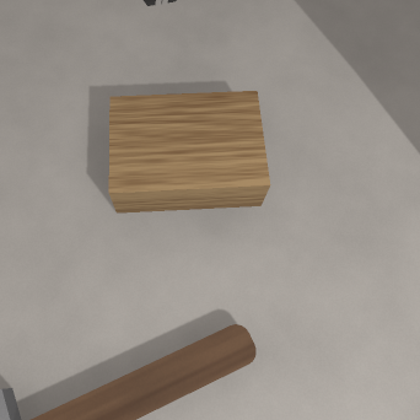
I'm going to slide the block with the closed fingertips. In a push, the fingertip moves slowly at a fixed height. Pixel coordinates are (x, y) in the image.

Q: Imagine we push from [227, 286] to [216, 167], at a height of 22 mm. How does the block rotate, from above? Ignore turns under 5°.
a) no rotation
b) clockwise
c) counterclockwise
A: c
